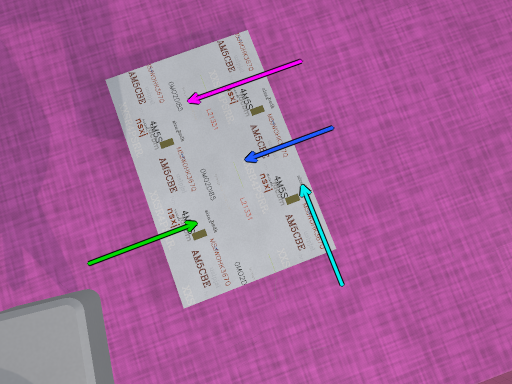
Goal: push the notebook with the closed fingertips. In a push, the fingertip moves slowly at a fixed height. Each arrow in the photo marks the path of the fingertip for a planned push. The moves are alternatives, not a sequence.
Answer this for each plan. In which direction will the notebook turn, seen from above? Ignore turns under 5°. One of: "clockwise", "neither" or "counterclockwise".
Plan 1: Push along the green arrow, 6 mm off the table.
counterclockwise
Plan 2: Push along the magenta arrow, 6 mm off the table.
counterclockwise
